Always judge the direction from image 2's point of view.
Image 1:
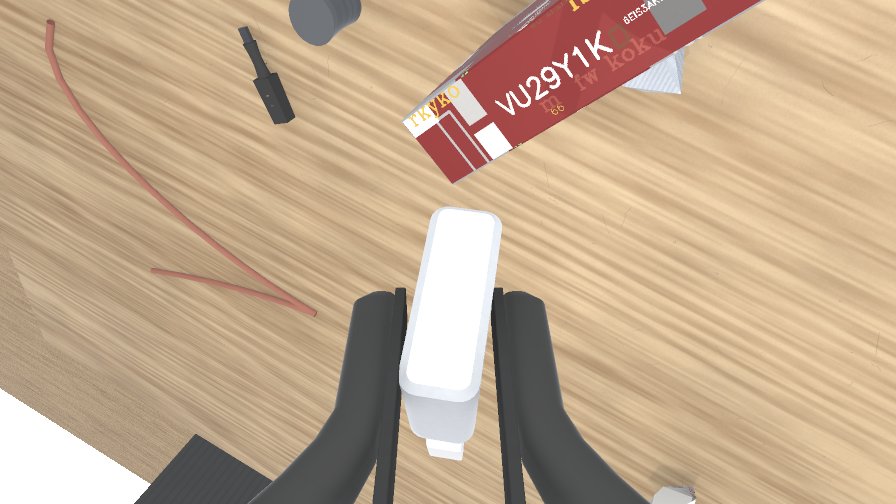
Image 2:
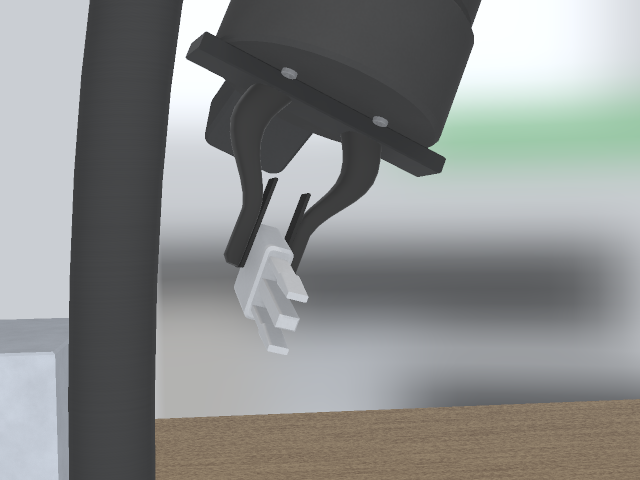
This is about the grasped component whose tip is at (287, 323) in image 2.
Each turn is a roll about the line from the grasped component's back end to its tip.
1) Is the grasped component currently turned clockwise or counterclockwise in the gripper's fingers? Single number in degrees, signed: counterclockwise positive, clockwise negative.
9
